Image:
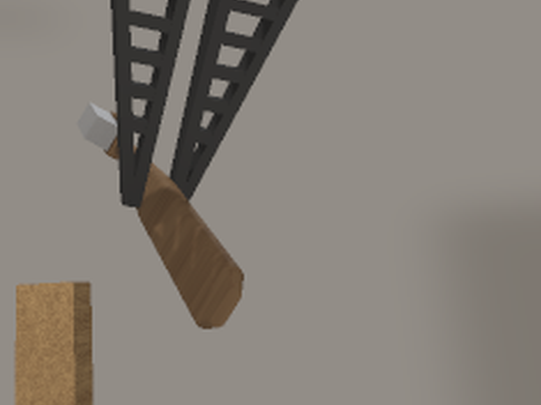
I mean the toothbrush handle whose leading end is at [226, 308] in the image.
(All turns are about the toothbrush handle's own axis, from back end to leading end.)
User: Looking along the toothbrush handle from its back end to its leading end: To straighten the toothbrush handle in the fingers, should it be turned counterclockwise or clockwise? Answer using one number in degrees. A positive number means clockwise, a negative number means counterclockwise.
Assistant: 19
